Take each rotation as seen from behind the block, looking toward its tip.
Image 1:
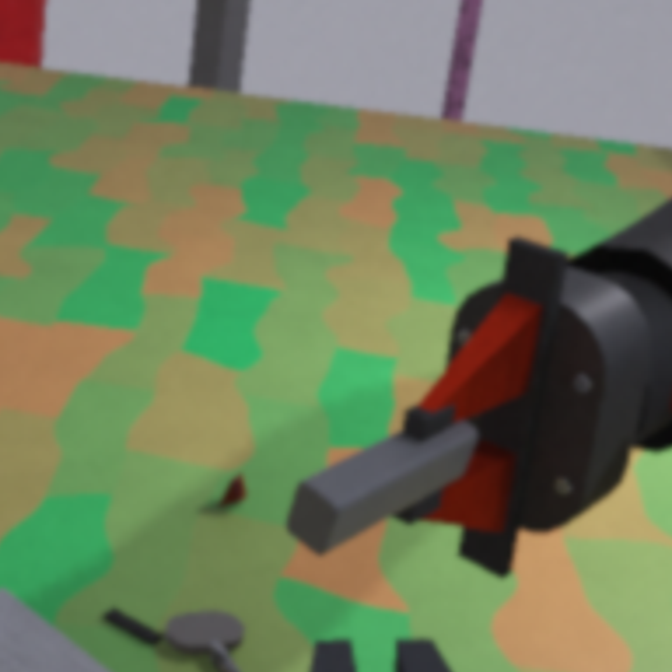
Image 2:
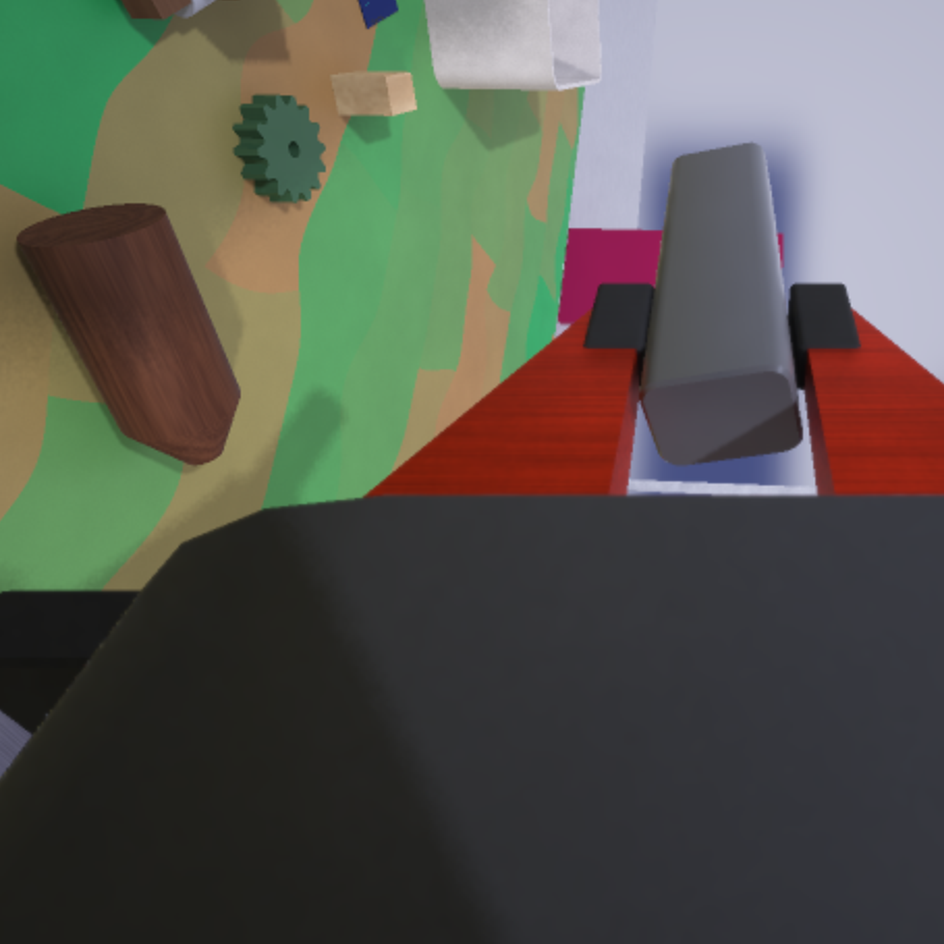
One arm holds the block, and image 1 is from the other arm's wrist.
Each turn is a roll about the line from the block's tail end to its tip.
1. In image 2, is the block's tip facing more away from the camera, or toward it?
away

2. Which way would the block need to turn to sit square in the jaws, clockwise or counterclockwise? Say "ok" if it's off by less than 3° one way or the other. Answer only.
clockwise

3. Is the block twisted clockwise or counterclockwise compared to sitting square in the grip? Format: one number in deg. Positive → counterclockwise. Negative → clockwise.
11.2
